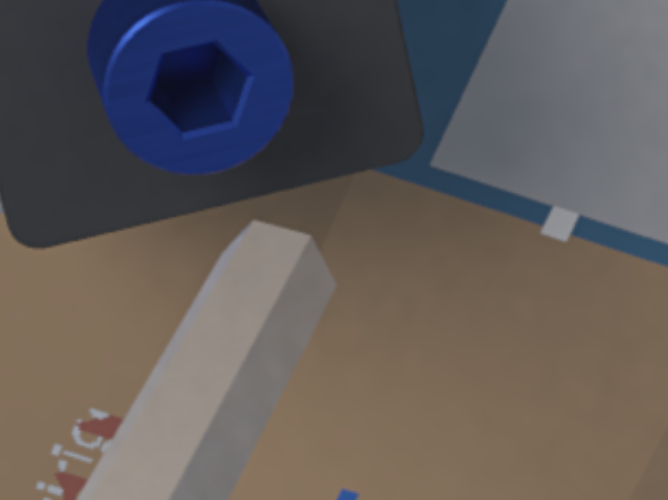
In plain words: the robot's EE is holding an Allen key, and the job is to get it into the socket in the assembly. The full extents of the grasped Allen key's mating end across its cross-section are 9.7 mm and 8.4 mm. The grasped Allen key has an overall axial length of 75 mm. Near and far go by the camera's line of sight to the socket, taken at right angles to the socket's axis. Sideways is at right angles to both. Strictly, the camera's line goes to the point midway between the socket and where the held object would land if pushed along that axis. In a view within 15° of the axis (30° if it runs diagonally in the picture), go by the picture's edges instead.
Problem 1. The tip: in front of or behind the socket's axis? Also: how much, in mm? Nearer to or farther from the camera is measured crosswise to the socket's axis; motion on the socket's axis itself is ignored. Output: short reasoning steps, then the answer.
Tip at (280,265), socket at (199,90)
Gap along the axis ≈ 39.2 mm
Pushed straight in, it lands at (194,85)
Its miss has a component of 6.2 px toward the viewer
Scale that way ≈ 9.04 px/mm
Offset = 6.2 / 9.04 = 0.7 mm
=> 0.7 mm in front

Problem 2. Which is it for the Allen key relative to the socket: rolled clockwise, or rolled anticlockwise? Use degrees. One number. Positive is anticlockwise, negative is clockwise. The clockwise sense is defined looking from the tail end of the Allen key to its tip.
-16

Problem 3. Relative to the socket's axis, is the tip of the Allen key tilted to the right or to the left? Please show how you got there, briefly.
Tip at (280,265)
20 mm back along its center line: (202,409)
If it were straight, that would be at (340,390)
The difference has a component of 134.6 px to the left
At about 13.28 px/mm, that's 134.6 / 13.28 = 10.1 mm
Its tail end leans asin(10.1 / 20) = 30° that way, so its tip points to the right
=> Right
